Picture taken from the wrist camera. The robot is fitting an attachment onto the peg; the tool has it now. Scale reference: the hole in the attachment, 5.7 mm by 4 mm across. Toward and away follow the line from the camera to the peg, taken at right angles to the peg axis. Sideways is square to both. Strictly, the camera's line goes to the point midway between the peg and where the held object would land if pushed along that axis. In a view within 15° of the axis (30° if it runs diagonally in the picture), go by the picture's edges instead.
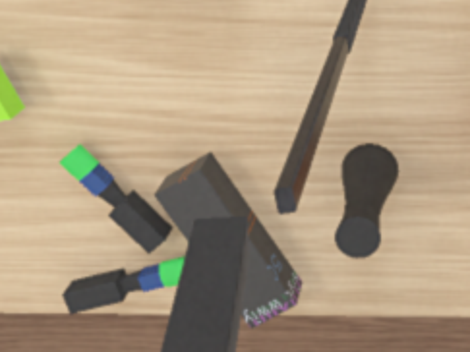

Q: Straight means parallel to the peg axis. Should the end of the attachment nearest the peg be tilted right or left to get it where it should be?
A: right
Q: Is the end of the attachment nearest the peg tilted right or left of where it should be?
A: left
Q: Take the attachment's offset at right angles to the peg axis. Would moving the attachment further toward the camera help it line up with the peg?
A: Yes
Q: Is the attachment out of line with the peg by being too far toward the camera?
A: No
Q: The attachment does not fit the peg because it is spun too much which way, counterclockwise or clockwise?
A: clockwise
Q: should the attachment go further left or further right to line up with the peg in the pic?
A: further right
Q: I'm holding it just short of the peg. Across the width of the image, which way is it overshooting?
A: To the left.
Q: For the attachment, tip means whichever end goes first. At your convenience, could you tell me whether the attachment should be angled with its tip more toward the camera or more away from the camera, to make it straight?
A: Away
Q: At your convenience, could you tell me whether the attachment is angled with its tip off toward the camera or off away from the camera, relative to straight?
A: Toward
